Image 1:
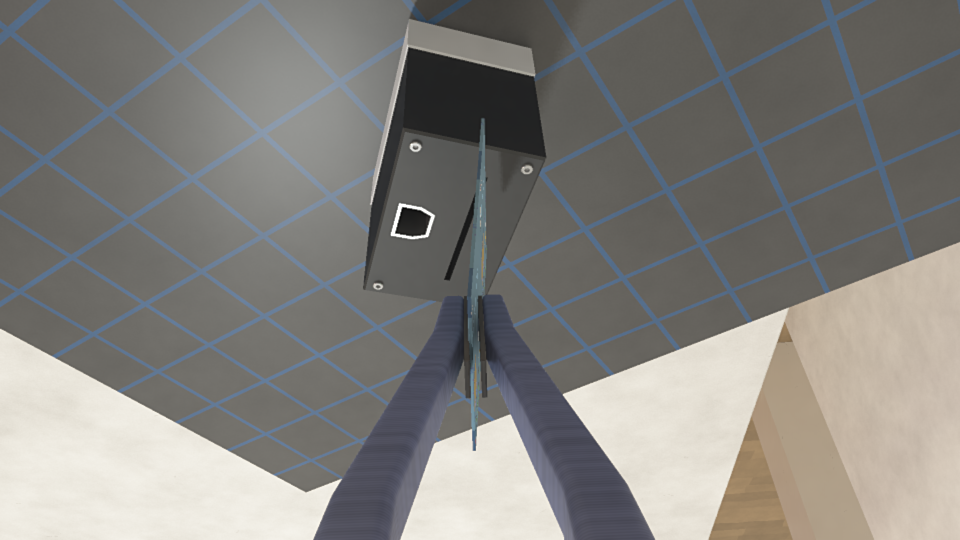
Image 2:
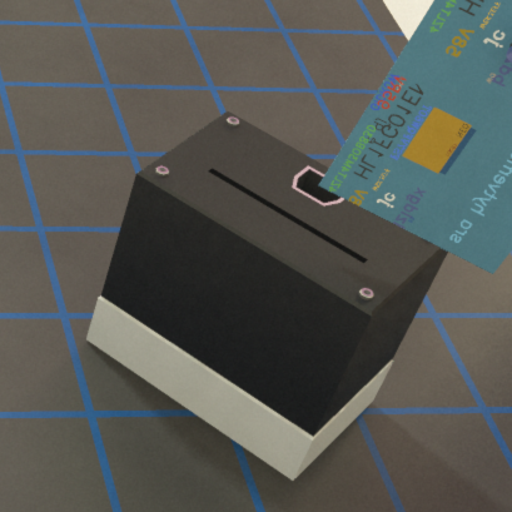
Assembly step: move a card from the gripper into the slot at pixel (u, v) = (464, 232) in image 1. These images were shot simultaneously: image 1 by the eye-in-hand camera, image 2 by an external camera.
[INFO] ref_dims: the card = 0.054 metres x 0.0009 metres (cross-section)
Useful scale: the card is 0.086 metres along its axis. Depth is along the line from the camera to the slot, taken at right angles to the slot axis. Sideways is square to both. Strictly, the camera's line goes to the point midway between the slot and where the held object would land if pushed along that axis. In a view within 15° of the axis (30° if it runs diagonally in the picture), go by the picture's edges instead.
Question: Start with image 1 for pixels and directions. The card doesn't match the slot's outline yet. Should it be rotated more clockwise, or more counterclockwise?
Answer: It should be rotated more clockwise.

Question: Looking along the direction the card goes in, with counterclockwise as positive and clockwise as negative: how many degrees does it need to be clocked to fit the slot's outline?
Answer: -17°

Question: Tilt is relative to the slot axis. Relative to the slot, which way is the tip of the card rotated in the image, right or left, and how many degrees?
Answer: Right, 4 degrees

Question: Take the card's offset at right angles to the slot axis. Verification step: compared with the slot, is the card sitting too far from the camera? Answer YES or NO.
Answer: NO

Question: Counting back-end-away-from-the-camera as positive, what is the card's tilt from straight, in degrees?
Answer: -8 degrees

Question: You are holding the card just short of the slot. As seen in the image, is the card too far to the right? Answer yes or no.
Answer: Yes

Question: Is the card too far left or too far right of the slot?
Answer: right

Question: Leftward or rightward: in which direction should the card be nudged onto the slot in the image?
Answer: Leftward
